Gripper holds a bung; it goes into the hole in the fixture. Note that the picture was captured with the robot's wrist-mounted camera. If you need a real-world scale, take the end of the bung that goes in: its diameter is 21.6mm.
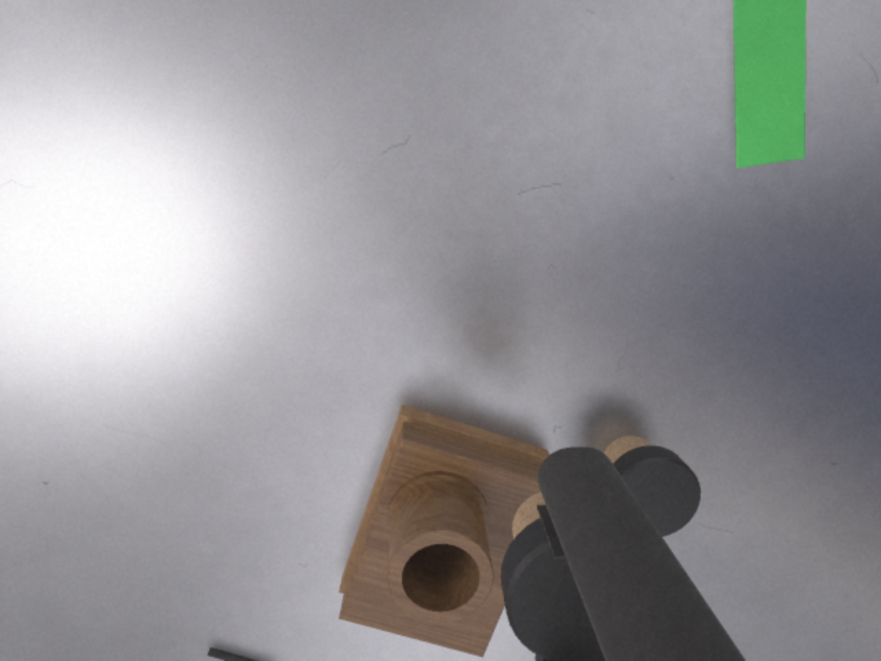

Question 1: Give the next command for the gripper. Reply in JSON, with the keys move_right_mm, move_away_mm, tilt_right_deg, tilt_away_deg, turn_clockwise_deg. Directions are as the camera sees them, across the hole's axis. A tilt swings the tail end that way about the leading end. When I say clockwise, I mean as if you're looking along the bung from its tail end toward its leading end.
{"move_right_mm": -31.8, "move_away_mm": 21.5, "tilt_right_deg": 1, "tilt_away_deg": 2, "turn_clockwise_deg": 0}
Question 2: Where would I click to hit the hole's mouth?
(440,578)
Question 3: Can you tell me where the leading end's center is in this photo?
(552,527)
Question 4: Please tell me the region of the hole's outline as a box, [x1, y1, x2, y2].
[401, 543, 479, 611]
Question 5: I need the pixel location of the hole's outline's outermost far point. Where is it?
(447,611)
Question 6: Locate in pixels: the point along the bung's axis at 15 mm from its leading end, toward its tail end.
(565,562)
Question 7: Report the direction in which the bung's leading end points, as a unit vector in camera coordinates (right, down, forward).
[-0.01, -0.20, 0.98]
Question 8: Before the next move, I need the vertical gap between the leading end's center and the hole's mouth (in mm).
17.5
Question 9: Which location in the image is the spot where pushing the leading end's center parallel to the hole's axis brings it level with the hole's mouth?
(539,491)
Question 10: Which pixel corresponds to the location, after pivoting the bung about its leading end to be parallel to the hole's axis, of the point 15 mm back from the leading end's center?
(566,564)
